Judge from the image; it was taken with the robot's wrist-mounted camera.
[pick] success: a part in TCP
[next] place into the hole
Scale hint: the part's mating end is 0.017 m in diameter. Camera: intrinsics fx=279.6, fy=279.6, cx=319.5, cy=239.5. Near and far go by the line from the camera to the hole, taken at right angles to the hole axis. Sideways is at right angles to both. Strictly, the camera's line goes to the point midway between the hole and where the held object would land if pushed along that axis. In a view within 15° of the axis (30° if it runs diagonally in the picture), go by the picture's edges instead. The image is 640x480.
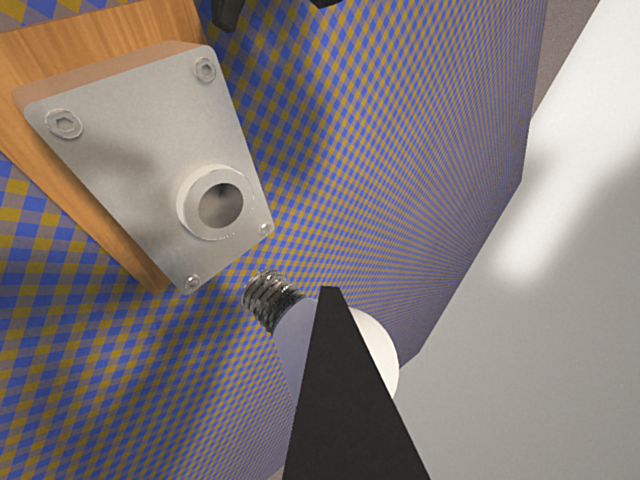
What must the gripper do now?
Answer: Swing the part's back end 9 degrees nearer to the camera, pivoting on its leading end. Move the part 13.5 mm toward the top of the picture and 13.6 mm nearer to the camera. Then guide it straight in.
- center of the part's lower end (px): [259, 286]
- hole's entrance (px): [222, 206]
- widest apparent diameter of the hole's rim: 49 px
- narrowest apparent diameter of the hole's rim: 41 px
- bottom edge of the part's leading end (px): [243, 304]
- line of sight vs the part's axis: 62 degrees
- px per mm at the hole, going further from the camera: 2.3
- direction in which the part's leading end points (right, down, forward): [-0.73, -0.54, 0.42]
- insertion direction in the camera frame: [-0.71, -0.45, 0.54]
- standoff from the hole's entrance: 26.2 mm
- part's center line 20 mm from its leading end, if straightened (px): [297, 321]
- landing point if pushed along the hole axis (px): [219, 251]
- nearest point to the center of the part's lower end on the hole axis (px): [265, 238]
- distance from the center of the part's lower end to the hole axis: 19.1 mm
